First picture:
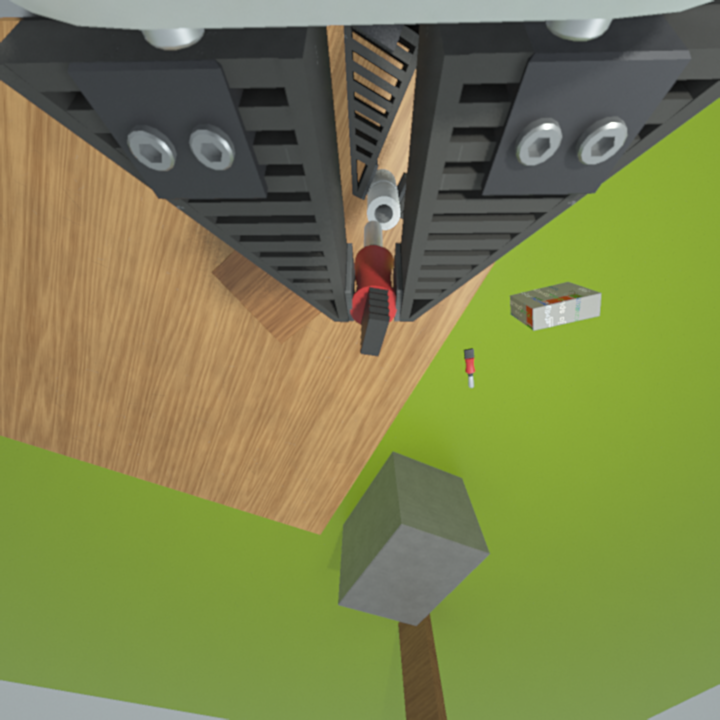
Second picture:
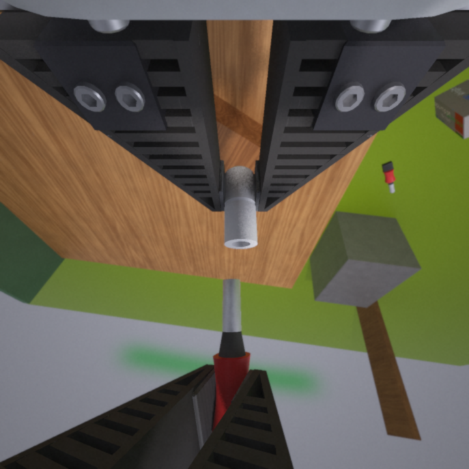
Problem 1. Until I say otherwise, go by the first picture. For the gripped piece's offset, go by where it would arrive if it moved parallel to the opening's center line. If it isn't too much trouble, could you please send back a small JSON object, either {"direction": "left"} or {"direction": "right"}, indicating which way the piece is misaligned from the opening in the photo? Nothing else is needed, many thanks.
{"direction": "left"}

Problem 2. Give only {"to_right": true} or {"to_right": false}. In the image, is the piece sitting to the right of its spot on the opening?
{"to_right": false}

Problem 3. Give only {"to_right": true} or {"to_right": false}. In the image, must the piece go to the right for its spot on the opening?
{"to_right": true}
